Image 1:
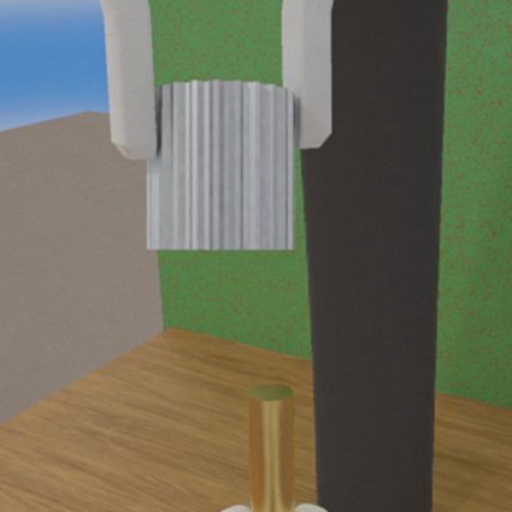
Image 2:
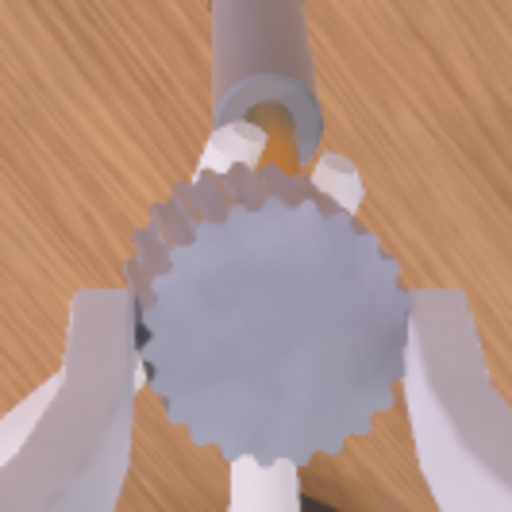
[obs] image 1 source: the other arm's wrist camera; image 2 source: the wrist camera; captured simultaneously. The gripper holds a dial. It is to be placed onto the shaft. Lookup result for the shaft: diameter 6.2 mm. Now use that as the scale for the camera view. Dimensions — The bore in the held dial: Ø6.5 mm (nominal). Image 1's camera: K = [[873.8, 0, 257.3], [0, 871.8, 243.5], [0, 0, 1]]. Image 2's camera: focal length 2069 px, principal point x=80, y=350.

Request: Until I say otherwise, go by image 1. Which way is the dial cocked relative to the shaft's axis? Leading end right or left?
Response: left
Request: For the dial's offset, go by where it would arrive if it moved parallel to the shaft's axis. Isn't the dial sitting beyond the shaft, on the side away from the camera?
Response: Yes
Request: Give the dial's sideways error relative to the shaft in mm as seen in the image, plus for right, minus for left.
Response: -6 mm
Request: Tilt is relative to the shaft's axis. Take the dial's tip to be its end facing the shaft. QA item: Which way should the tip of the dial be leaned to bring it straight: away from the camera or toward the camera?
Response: The tip should be leaned 13° away from the camera.
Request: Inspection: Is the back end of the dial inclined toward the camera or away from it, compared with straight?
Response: The back end is inclined 13° away from the camera.
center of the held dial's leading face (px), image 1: x=221, y=249
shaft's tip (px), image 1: x=270, y=392
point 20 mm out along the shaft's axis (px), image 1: x=267, y=247
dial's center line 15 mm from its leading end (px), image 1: x=221, y=139
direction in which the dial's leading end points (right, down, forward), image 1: [0.00, 1.00, -0.01]
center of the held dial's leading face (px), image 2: x=242, y=282
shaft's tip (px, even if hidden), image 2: x=281, y=278
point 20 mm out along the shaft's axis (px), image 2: x=289, y=370
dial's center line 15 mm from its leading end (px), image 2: x=266, y=318
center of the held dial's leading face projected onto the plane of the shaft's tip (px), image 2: x=239, y=203
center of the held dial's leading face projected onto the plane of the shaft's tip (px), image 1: x=225, y=378
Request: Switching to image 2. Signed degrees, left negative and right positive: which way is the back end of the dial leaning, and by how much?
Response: +7°
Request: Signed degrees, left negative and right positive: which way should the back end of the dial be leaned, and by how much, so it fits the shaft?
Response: -7°
